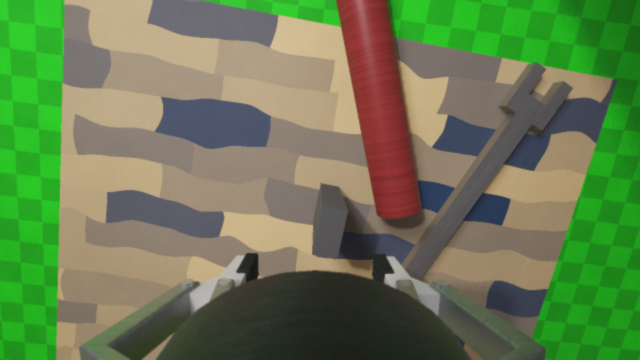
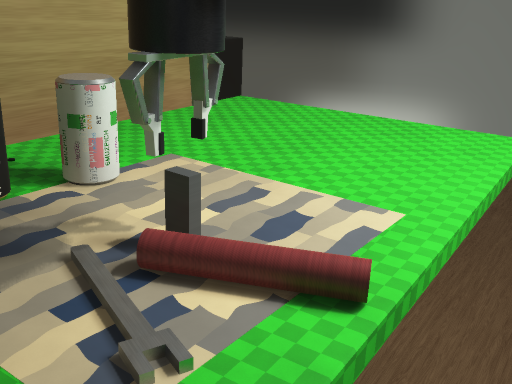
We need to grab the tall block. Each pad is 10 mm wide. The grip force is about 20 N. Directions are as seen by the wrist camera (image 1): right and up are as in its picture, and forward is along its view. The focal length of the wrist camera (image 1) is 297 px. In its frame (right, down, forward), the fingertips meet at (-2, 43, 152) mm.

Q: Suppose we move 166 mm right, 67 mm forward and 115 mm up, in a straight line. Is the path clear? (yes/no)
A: no
